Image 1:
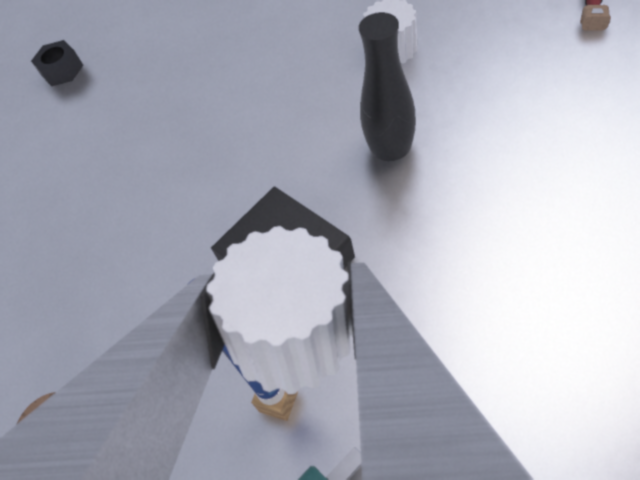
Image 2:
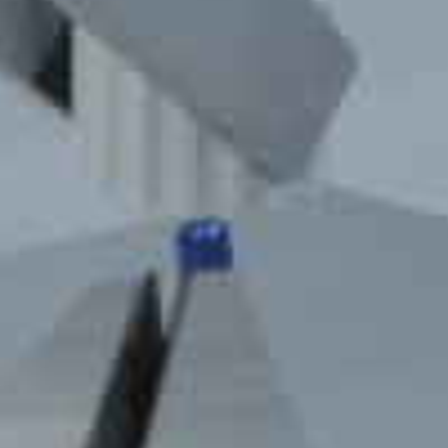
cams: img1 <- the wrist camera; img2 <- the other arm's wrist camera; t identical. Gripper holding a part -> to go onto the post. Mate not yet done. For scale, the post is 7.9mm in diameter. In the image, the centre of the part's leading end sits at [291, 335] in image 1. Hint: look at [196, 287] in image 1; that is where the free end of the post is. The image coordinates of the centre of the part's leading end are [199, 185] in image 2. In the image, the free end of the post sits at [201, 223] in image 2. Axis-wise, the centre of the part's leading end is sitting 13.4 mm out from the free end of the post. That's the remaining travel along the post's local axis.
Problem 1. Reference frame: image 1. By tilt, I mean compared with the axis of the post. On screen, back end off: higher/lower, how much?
Higher, 6°
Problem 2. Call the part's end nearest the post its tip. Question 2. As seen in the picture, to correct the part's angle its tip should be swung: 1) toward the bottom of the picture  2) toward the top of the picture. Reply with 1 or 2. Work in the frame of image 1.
2
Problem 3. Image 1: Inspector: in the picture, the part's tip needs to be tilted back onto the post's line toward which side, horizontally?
Right
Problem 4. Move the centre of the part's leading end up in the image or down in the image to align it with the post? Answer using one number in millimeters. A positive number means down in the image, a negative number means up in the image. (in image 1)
-22.8
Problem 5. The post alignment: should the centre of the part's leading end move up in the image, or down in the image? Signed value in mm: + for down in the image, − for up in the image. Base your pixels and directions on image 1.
-22.8
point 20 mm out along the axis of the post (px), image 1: [172, 252]
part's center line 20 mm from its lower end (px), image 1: [279, 291]
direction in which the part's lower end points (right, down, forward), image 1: [0.09, 0.61, 0.79]
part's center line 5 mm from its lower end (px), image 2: [200, 145]
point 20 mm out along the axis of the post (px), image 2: [187, 83]
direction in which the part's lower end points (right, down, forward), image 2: [-0.03, 0.98, 0.19]
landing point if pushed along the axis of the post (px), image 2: [209, 291]
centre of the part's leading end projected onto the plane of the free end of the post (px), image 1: [301, 355]
